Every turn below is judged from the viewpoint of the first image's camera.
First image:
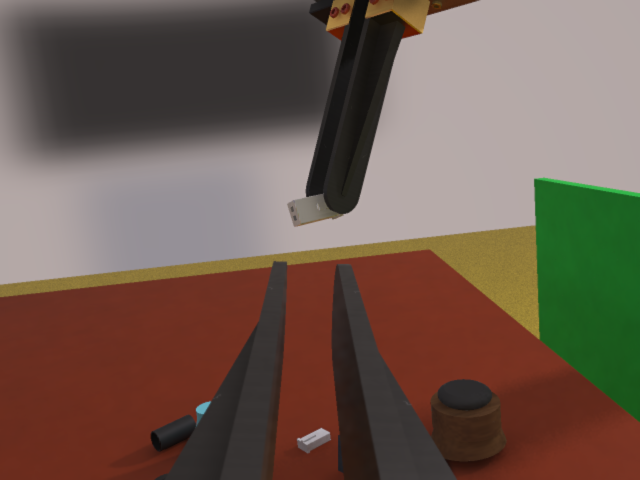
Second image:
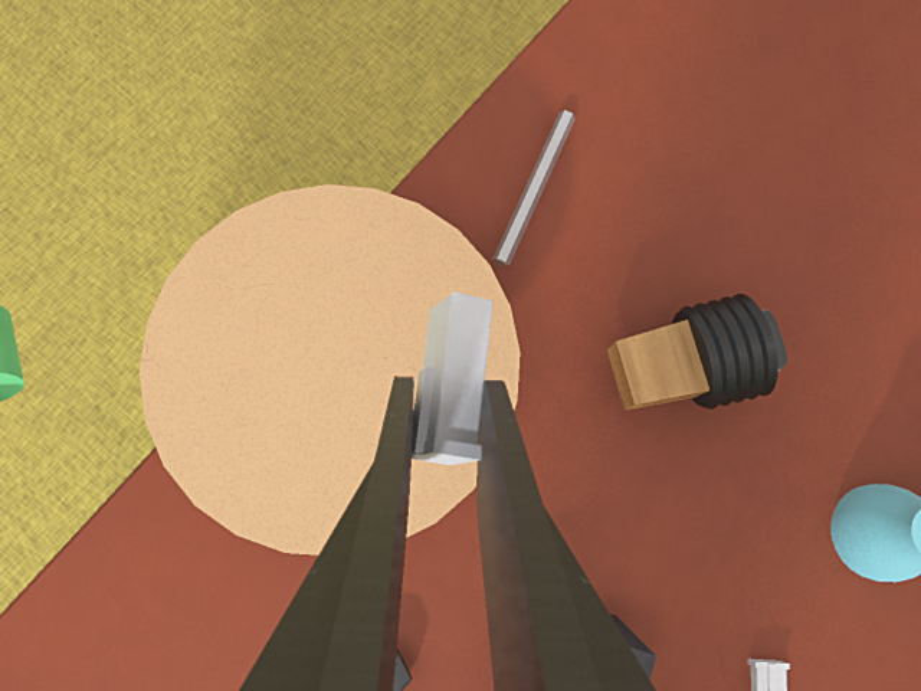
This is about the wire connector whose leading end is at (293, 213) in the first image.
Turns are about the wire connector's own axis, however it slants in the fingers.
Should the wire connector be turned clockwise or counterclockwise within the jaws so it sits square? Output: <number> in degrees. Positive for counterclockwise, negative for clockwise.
-18

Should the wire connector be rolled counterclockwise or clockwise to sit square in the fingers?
Clockwise
